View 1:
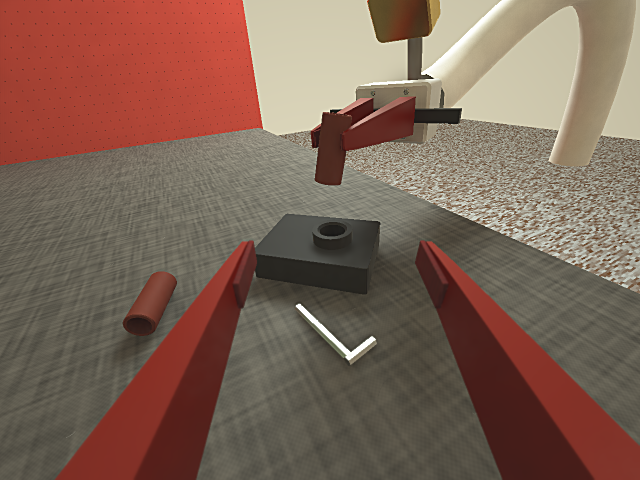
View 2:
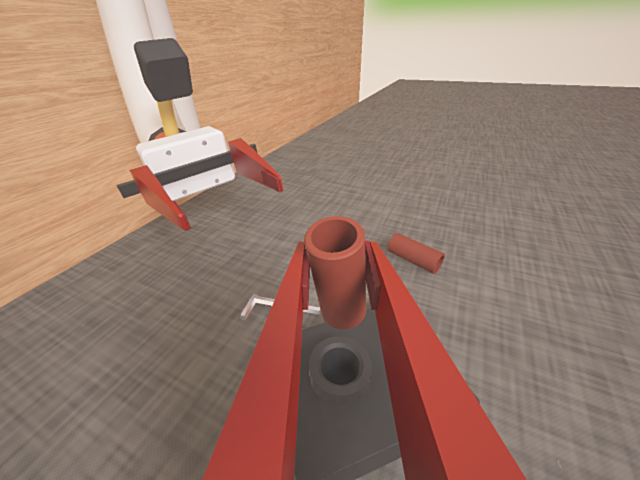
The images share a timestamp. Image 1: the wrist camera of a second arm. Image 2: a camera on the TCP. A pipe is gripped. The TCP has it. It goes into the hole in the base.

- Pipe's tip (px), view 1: (327, 181)
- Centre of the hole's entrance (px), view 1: (332, 228)
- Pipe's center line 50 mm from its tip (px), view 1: (337, 116)
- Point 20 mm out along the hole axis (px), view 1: (331, 209)
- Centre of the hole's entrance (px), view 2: (340, 363)
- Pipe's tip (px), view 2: (343, 308)
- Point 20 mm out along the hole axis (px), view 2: (340, 342)
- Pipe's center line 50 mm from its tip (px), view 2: (334, 238)
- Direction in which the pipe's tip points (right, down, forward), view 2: [0.12, 0.69, 0.71]
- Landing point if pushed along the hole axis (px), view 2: (341, 360)
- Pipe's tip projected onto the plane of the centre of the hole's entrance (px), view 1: (330, 229)
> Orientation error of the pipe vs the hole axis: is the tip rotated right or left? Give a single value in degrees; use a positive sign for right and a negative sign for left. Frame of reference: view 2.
5
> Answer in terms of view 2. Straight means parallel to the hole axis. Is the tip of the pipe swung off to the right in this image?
Yes.
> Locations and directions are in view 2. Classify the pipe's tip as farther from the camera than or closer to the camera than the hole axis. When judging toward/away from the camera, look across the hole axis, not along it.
Farther
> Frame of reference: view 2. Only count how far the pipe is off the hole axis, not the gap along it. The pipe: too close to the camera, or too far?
Too far
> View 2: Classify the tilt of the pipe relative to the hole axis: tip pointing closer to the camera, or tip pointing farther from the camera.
Farther
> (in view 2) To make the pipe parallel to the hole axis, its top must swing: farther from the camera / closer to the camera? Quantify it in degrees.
Farther, 10 deg
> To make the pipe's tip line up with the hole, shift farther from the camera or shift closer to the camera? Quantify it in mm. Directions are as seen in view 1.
Farther, 1.1 mm
